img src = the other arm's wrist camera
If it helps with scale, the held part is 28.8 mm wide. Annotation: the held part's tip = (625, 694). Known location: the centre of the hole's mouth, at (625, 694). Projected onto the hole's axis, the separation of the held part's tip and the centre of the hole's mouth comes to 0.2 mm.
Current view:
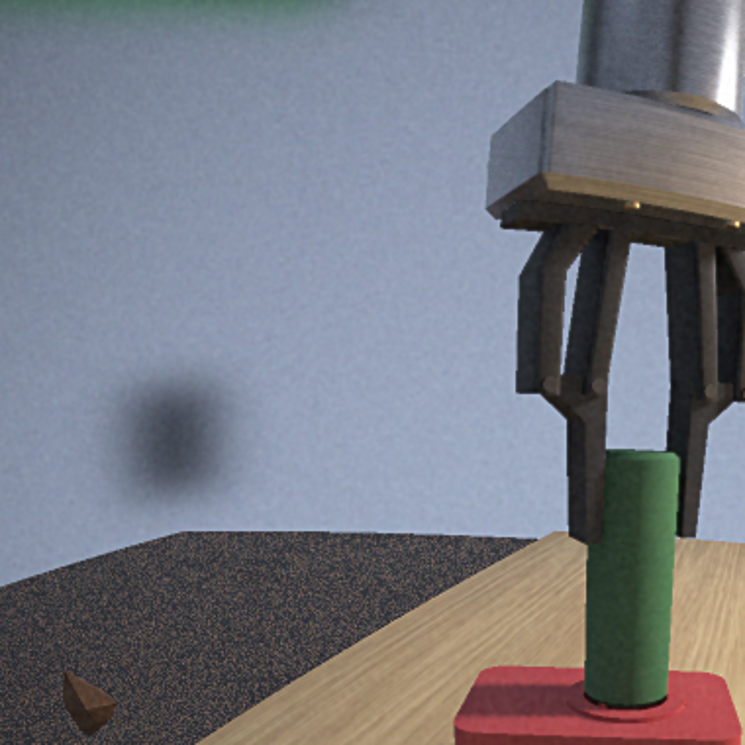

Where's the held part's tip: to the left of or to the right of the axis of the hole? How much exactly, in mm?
0 mm
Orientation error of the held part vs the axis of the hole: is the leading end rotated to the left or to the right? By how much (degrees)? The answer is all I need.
0°
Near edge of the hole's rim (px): (625, 710)
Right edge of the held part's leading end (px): (661, 695)
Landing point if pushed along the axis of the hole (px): (625, 694)
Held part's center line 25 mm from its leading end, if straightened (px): (628, 624)
